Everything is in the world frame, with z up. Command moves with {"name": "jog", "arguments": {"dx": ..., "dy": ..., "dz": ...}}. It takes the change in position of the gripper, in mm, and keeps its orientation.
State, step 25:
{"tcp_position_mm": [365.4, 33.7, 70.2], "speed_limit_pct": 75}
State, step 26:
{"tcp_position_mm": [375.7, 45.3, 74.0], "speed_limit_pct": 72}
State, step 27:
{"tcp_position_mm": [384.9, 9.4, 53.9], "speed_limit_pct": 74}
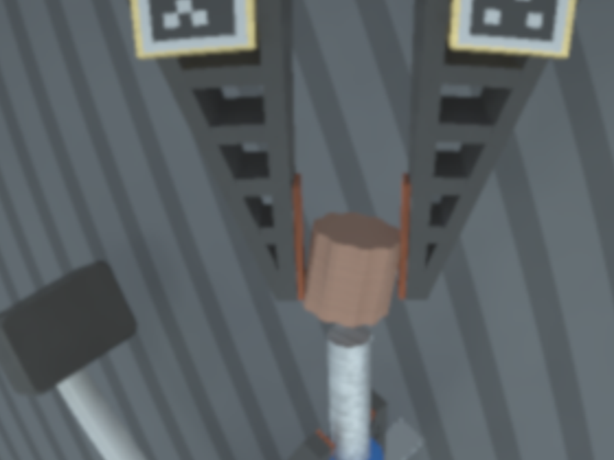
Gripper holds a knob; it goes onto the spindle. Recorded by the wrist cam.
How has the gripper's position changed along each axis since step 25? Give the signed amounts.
[19.5, -24.3, -16.3]
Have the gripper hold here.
{"name": "jog", "arguments": {"dx": 0.0, "dy": 0.0, "dz": 0.0}}
